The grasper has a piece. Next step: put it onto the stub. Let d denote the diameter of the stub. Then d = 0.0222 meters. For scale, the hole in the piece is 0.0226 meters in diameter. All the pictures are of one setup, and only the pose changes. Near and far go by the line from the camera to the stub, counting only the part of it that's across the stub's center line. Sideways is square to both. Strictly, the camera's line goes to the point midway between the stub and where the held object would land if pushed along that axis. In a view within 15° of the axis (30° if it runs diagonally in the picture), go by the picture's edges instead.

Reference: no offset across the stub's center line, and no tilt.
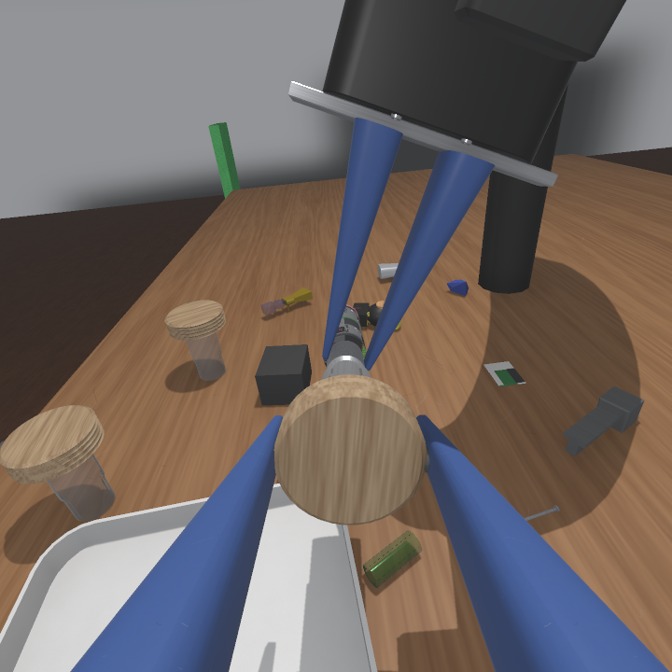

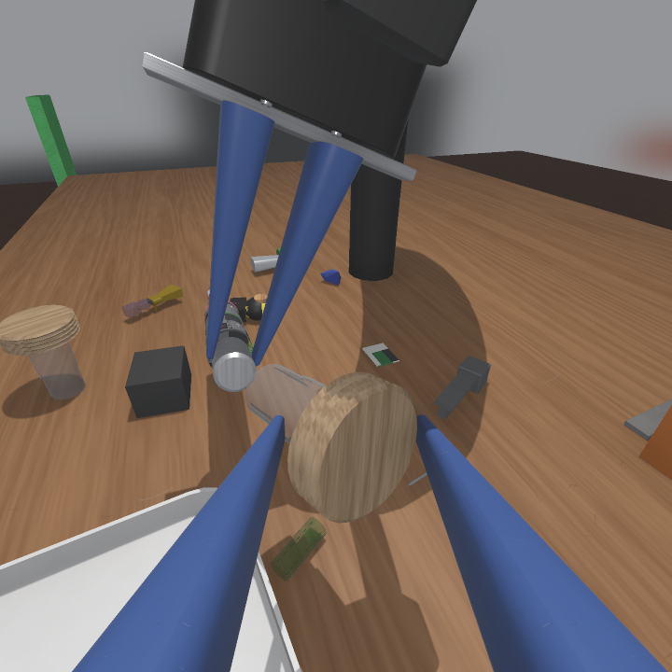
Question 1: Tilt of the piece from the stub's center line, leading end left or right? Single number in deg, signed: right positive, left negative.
-21
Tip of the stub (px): (235, 373)
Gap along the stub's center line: 20 mm

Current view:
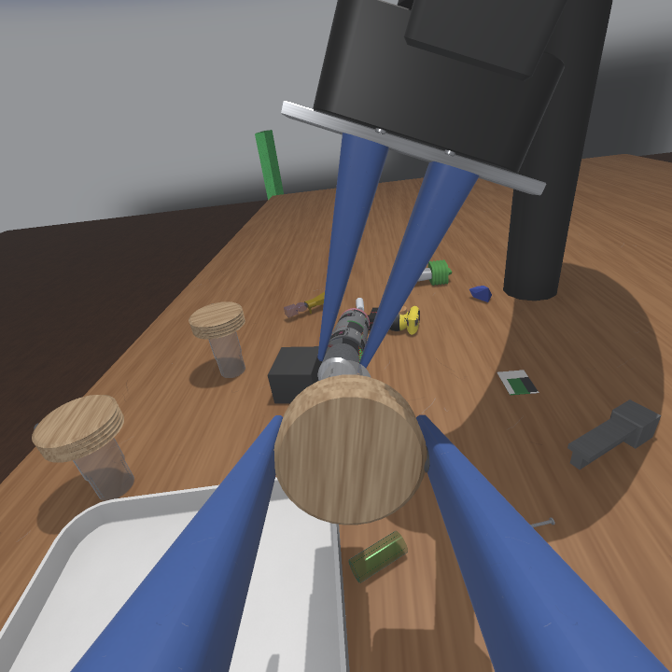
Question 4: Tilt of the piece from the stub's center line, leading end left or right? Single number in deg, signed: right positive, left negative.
-6
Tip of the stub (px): (336, 377)
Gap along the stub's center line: 20 mm

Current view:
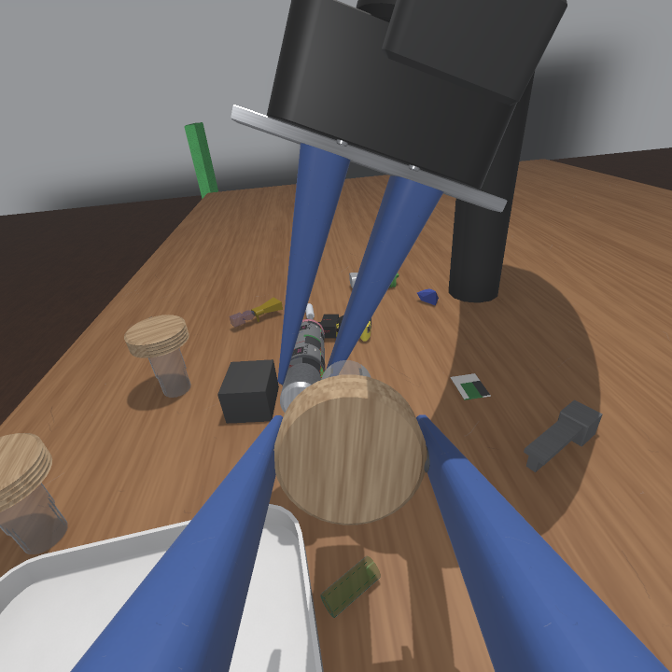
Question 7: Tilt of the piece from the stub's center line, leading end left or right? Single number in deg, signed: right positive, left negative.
3
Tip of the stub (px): (300, 402)
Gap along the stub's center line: 5 mm

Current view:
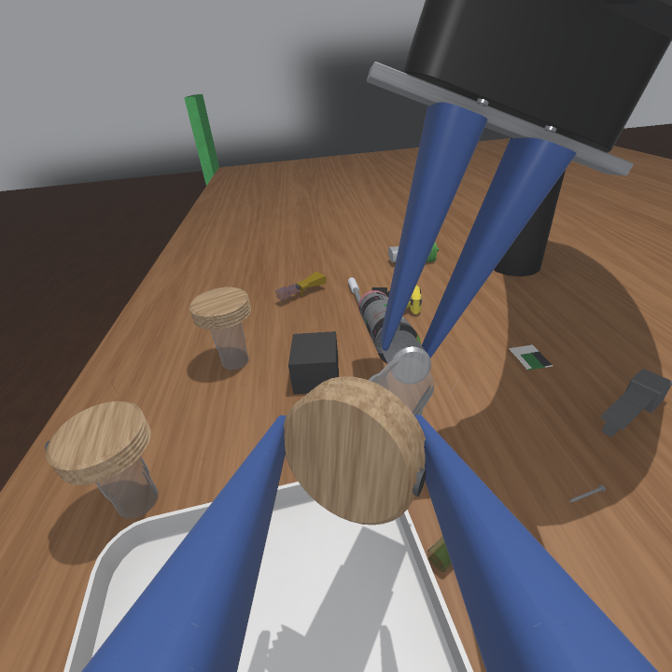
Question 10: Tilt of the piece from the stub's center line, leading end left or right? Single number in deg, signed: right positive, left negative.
28
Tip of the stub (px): (412, 367)
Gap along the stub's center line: 18 mm

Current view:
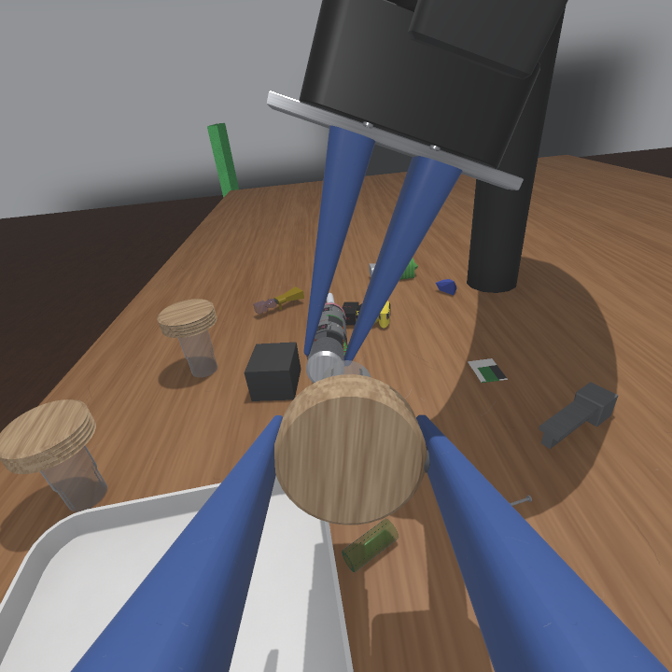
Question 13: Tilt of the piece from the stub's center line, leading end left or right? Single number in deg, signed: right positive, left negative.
0
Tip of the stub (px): (325, 370)
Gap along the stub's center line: 23 mm

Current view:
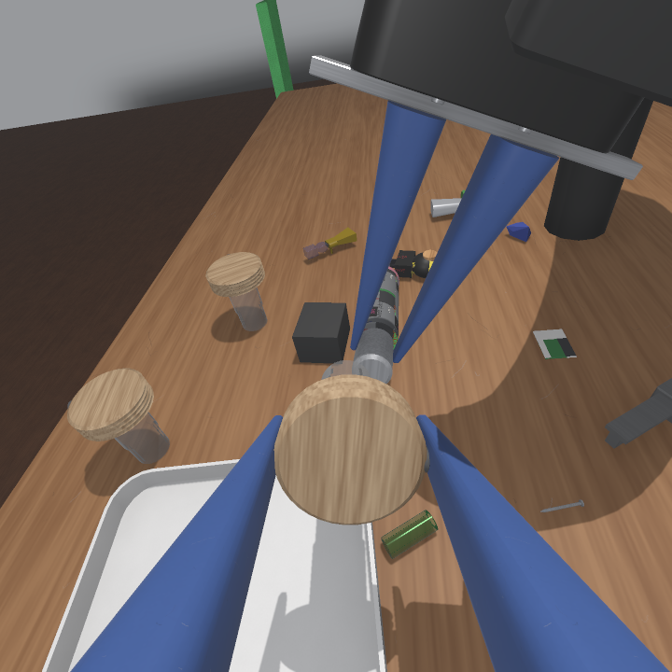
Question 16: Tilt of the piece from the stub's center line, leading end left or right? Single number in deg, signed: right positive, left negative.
-6
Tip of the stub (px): (371, 373)
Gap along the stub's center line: 12 mm

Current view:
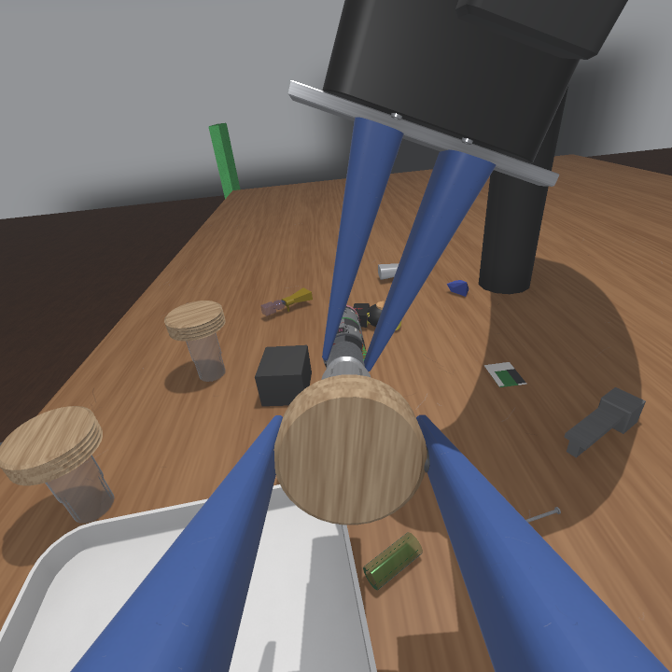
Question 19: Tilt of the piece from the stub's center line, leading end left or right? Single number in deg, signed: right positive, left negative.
0
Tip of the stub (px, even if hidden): (346, 376)
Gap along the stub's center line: 11 mm
